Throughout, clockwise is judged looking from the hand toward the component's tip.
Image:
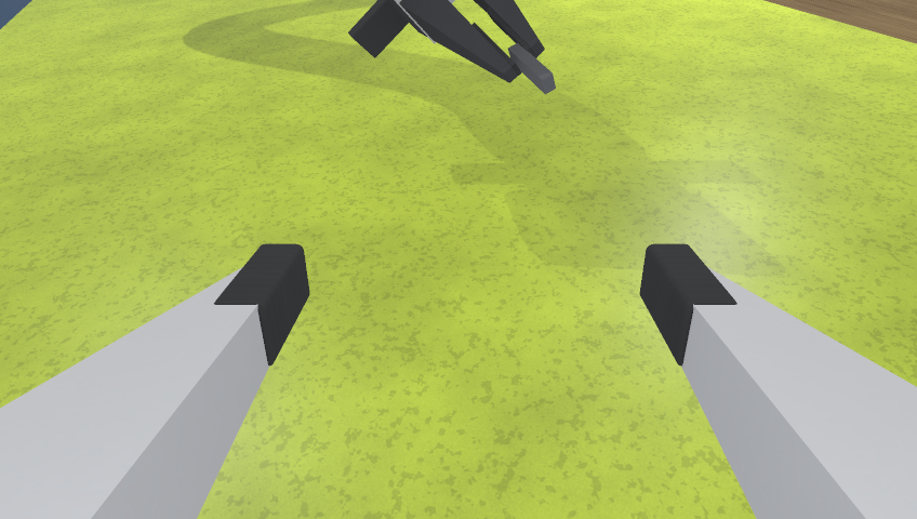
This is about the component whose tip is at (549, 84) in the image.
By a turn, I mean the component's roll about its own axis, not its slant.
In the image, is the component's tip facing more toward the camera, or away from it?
Toward

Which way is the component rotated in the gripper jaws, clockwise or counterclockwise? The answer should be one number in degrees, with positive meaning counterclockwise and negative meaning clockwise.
19
